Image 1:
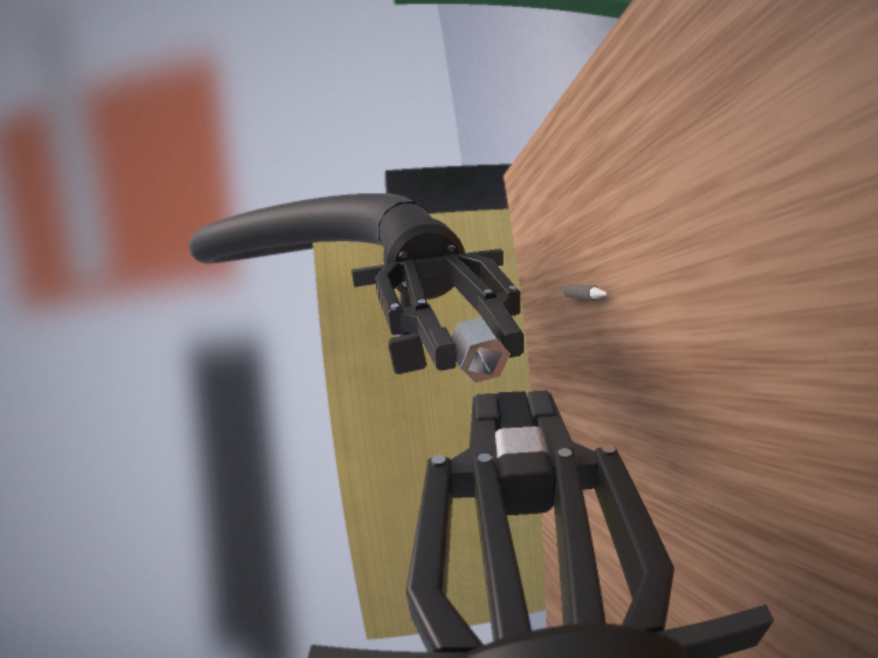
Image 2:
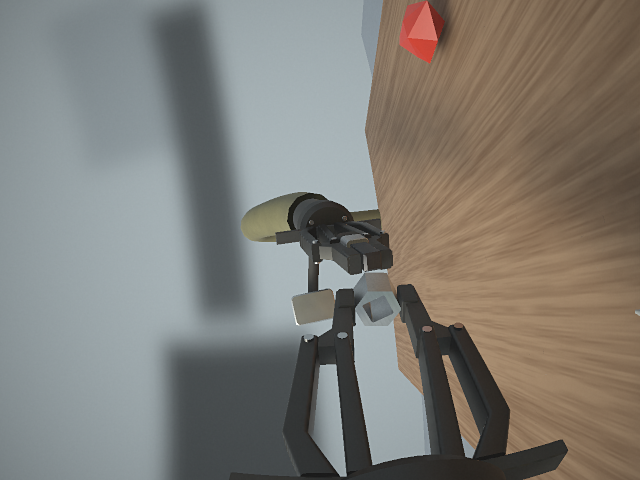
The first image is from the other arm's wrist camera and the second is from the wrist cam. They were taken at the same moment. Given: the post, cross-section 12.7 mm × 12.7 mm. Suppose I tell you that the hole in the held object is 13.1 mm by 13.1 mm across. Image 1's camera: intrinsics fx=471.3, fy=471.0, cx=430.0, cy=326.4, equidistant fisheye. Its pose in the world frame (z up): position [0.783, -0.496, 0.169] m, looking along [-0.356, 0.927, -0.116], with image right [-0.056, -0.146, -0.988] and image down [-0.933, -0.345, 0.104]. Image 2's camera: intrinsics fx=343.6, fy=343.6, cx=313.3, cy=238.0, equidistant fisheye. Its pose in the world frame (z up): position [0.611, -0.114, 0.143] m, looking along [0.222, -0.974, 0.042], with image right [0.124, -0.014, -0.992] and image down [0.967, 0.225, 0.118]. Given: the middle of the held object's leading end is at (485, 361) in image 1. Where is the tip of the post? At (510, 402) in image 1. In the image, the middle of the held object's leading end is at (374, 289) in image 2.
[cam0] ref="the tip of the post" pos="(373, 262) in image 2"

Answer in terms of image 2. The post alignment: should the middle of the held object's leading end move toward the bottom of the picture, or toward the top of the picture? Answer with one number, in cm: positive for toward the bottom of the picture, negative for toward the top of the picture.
-0.92
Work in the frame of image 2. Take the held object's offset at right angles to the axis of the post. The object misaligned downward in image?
Yes
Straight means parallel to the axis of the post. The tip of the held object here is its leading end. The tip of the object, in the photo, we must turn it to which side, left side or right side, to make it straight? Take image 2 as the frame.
left
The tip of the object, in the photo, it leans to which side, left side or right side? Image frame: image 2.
right
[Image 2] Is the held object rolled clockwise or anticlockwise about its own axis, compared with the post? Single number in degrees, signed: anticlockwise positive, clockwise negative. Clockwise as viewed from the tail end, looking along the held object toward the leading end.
25
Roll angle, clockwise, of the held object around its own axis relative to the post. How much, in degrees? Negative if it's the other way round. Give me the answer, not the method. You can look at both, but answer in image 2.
-25
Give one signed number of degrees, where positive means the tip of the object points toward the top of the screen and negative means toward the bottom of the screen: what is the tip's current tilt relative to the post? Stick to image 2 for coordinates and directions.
9
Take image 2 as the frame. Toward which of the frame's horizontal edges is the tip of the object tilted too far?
Toward the top edge
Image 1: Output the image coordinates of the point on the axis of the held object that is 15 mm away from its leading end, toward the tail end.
(476, 345)
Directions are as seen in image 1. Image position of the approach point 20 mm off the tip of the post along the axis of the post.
(506, 381)
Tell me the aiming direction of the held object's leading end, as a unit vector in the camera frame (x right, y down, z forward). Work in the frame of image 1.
[0.21, 0.46, -0.86]
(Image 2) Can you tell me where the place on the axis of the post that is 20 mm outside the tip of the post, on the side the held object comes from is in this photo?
(385, 270)
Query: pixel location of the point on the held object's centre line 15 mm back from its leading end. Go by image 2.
(376, 302)
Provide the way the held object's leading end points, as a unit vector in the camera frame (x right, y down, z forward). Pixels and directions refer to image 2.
[0.06, -0.36, 0.93]
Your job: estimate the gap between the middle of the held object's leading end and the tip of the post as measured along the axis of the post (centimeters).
2.54
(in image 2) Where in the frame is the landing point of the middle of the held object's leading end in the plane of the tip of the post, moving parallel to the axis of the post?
(360, 276)
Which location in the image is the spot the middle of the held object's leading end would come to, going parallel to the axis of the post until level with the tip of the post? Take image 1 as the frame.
(488, 387)
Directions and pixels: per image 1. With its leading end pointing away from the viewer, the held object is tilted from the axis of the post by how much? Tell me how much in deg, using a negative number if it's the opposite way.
10
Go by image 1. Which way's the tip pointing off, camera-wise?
Away from the camera.
